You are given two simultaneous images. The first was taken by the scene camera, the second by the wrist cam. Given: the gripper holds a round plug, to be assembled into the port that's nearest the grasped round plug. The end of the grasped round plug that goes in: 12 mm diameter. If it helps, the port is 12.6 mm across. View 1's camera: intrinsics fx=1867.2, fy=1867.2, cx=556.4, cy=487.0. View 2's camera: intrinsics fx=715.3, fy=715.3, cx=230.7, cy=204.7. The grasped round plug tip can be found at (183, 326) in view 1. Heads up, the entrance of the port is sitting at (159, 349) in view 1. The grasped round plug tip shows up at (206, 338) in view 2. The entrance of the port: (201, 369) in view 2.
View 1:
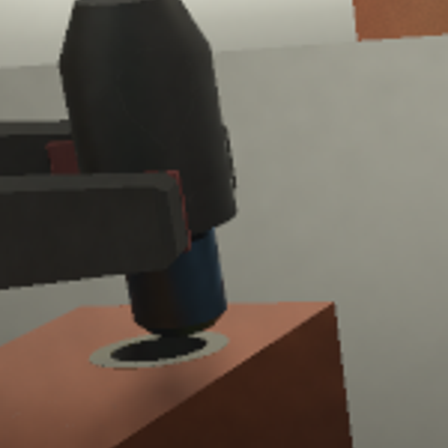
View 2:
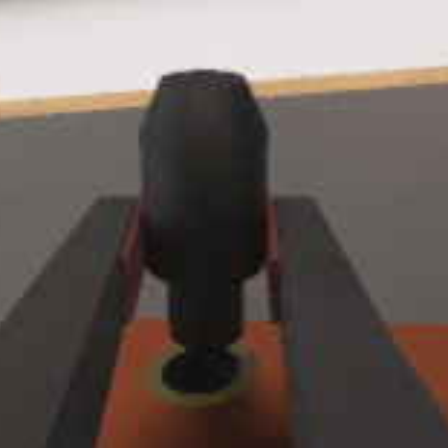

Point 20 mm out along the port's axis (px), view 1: (135, 196)
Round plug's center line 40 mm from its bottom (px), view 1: (126, 10)
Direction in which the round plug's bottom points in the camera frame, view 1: [0.09, 0.91, 0.41]
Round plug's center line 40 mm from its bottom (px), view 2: (203, 90)
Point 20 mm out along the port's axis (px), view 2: (186, 255)
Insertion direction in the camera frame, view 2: [0.09, 0.92, 0.38]
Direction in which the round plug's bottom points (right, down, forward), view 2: [0.00, 0.93, 0.38]
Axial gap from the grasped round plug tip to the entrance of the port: 3 mm
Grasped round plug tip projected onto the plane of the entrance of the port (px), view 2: (208, 355)
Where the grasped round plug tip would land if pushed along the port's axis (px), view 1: (186, 349)

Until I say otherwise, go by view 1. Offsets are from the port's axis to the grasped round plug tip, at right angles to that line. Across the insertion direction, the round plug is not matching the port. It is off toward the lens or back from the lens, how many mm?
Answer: Toward the lens, 2 mm.

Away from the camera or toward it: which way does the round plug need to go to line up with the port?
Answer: away

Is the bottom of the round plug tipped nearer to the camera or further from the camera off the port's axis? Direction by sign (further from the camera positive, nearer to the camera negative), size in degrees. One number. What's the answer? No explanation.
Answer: 5

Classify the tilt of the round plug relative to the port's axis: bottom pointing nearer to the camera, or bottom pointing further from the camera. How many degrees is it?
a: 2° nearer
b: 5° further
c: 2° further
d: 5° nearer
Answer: b

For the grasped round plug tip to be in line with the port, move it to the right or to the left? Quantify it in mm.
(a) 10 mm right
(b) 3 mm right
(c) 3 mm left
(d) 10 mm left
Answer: c

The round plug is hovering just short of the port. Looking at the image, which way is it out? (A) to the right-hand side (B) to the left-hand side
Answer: A
